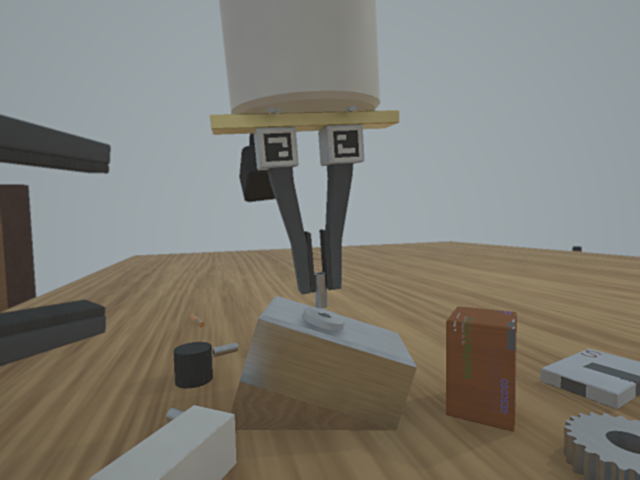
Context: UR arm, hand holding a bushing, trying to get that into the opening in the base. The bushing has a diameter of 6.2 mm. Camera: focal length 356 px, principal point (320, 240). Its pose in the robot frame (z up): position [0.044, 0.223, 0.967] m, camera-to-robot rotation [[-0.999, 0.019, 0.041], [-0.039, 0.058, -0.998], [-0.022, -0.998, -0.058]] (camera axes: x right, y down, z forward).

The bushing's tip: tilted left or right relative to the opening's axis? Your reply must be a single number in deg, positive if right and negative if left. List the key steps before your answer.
Tip at (321, 306)
10 mm back along its center line: (320, 286)
If it were straight, that would be at (327, 287)
The difference has a component of 7.0 px left
At about 2.03 px/mm, that's 7.0 / 2.03 = 3.4 mm
Its tail end leans asin(3.4 / 10) = 20° that way, so its tip points right
Answer: 20
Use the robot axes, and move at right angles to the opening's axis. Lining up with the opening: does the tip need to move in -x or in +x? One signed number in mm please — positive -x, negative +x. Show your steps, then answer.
Move right ≈ 2.6 mm, along [-0.95, 0.05, -0.31]
Move away from the camera ≈ -2.2 mm, along [-0.04, -1.00, -0.01]
x: 2.6 × -0.95 + -2.2 × -0.04 = -2.4 mm
Answer: 2.4
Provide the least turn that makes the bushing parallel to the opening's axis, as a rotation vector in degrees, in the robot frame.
[6, -21, 2]
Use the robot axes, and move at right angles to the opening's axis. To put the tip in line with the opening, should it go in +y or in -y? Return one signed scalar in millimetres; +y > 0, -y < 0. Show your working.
Move right ≈ 2.6 mm, along [-0.95, 0.05, -0.31]
Move away from the camera ≈ -2.2 mm, along [-0.04, -1.00, -0.01]
y: 2.6 × 0.05 + -2.2 × -1.0 = 2.3 mm
Answer: 2.3
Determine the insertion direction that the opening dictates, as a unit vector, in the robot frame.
[0.31, 0.00, -0.95]
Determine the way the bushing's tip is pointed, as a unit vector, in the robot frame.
[-0.05, -0.10, -0.99]
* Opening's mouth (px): (324, 315)
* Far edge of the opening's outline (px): (325, 313)
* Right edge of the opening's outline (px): (331, 317)
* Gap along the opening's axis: 3.2 mm
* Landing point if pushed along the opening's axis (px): (320, 312)
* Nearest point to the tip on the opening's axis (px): (326, 308)
